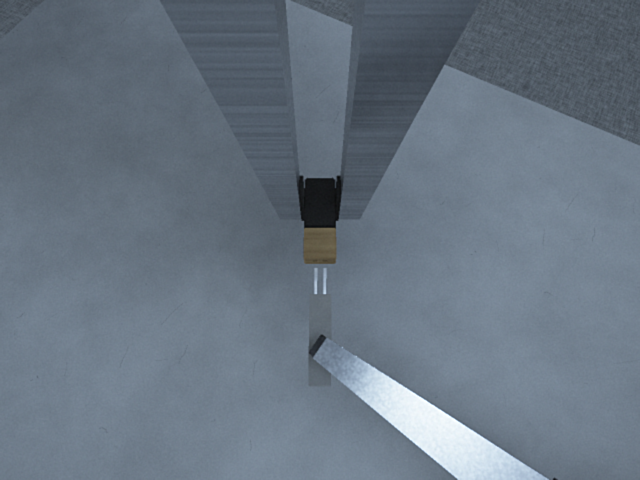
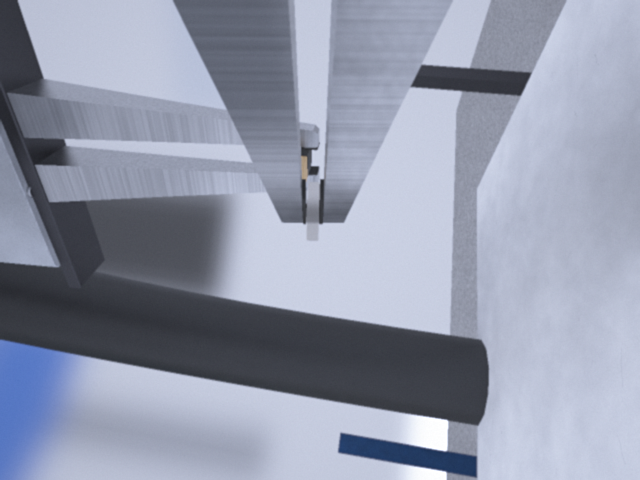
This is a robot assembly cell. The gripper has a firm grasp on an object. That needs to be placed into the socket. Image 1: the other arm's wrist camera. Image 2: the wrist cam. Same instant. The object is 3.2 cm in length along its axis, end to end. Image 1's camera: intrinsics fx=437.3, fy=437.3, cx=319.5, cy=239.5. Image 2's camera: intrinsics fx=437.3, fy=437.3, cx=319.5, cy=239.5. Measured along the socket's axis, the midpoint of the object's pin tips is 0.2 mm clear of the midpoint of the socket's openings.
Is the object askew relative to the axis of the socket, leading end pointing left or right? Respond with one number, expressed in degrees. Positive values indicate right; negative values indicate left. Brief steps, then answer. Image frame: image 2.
Leading end at (314, 179)
30 mm back along its center line: (312, 228)
If it were straight, that would be at (301, 227)
The difference has a component of 10.7 px right
At about 3.6 px/mm, that's 10.7 / 3.6 = 3.0 mm
Its tail end leans asin(3.0 / 30) = 6° that way, so its leading end points left
=> -6

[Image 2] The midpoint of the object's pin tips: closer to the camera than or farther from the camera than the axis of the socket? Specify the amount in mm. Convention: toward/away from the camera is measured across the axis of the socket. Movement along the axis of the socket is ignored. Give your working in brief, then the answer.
Image 2: leading end at (314, 179), socket at (294, 178)
Image 1: leading end at (320, 268), socket at (320, 261)
Let g be the gap along the axis, d the offset away from image 2's camera, and s the offset to the right in image 2
s ≈ 6.3 mm
In image 2 it looks -1.8 mm out along the axis: 0.47 g + 0.88 d - 0.04 s = -1.8
In image 1 it looks 2.0 mm out along the axis: 0.96 g - 0.07 d + 0.26 s = 2.0
Solving: g = 0.2 mm, d = -1.9 mm
=> 1.9 mm closer
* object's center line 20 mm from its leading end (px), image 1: (319, 340)
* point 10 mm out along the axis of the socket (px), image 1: (320, 297)
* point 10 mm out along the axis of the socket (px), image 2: (290, 192)
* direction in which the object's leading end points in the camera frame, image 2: [0.00, -0.57, 0.82]
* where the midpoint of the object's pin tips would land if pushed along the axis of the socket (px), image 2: (314, 179)
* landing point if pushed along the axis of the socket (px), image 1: (320, 267)
